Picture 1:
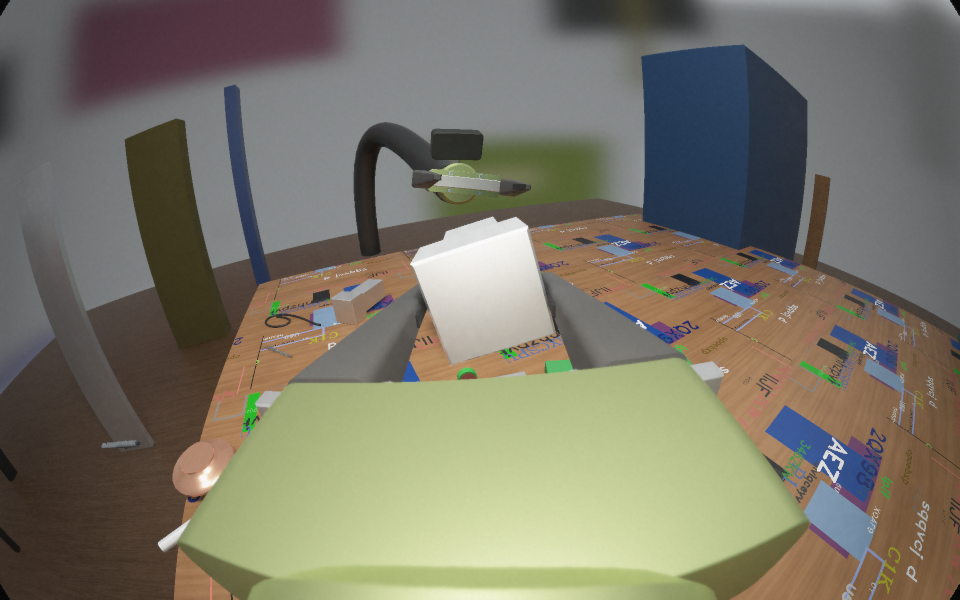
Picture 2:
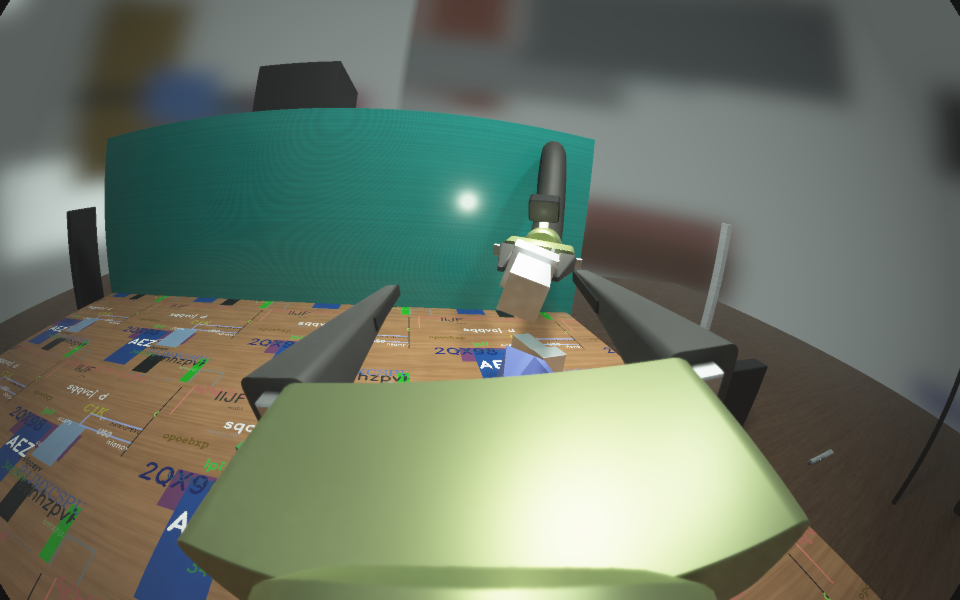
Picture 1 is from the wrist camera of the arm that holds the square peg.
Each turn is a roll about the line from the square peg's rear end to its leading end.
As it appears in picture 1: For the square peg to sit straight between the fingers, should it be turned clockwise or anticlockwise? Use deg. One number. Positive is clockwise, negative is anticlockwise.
12
